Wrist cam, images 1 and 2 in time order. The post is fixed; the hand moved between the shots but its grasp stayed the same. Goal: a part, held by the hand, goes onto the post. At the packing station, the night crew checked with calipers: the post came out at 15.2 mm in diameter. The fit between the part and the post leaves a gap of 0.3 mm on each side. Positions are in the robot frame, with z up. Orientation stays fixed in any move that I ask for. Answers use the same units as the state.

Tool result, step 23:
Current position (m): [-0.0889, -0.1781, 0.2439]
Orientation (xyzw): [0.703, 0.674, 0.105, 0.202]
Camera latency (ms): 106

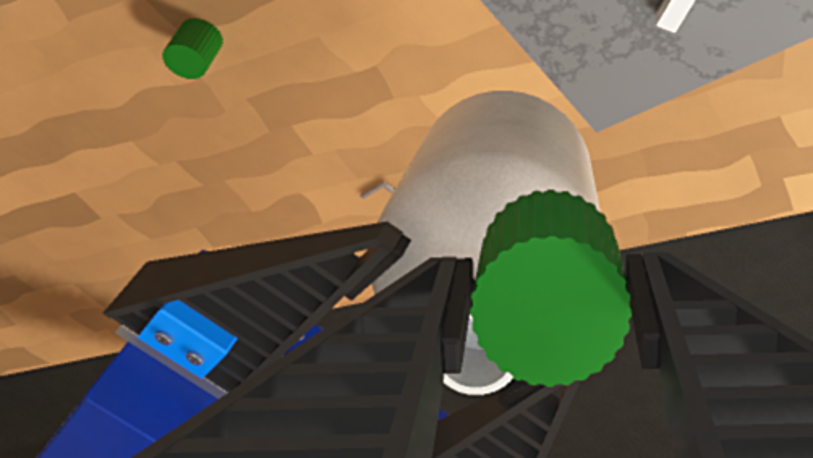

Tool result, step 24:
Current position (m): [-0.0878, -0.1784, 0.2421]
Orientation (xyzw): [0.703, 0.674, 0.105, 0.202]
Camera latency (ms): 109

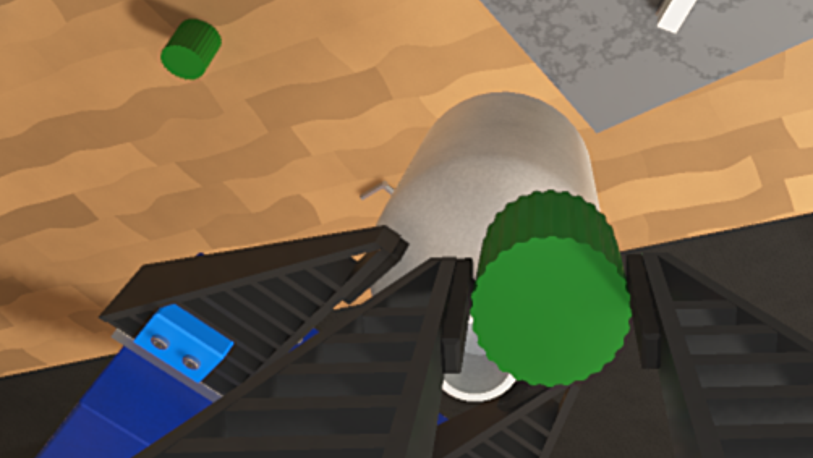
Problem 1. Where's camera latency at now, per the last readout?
109 ms
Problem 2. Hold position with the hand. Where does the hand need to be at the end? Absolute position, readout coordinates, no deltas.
[-0.0878, -0.1784, 0.2421]
